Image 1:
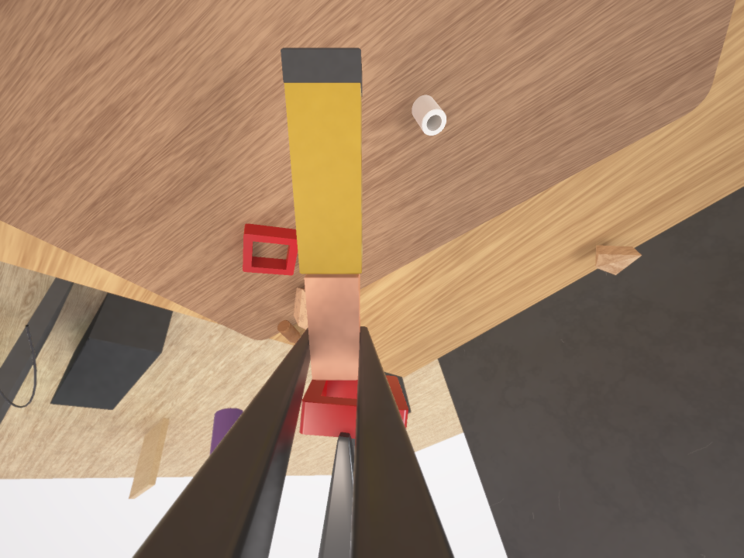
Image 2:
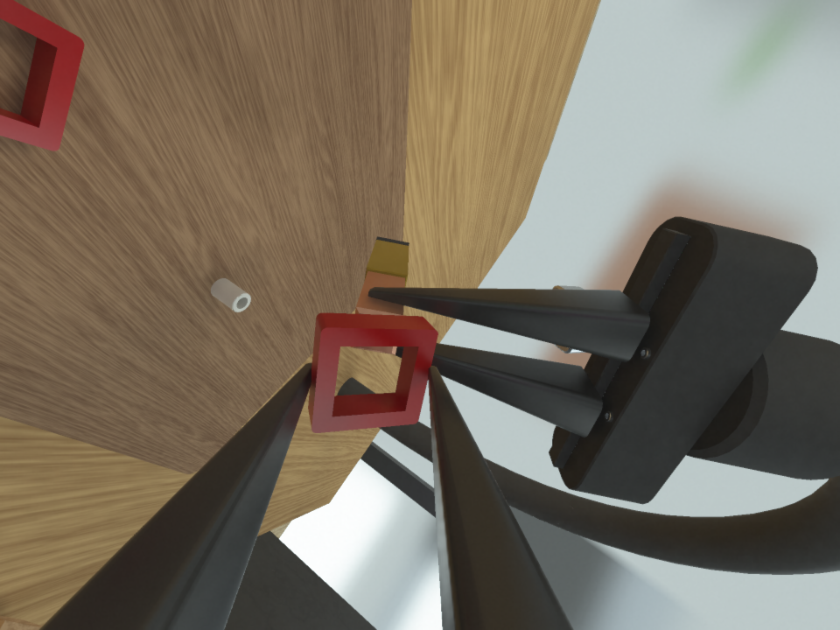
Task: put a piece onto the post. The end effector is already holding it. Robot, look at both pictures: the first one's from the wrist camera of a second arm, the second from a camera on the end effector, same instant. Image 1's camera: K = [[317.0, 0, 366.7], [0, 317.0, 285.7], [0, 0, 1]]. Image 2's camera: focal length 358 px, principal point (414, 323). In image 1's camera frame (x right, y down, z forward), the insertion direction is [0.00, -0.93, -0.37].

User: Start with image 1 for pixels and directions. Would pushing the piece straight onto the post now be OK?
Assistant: Not yet. Swing the piece's rear end 7° right and 19° away from the camera, pivoting on its leading end. Shift the piece 8.1 mm left. Then guide it straight on.
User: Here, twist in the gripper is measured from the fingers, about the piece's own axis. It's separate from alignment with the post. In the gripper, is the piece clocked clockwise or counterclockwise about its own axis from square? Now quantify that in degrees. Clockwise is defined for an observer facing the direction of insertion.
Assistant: clockwise, 9°
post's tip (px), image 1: (337, 368)
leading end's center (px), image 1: (356, 386)
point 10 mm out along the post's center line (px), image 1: (338, 386)
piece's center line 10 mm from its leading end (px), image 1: (354, 407)
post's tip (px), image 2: (375, 333)
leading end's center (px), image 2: (366, 363)
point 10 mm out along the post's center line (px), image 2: (373, 345)
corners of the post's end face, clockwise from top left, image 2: (359, 313), (398, 320), (391, 353), (354, 346)
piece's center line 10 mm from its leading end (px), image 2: (373, 376)
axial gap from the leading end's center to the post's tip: 11.2 mm
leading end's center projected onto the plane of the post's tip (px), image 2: (369, 349)
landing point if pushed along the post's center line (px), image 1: (355, 366)
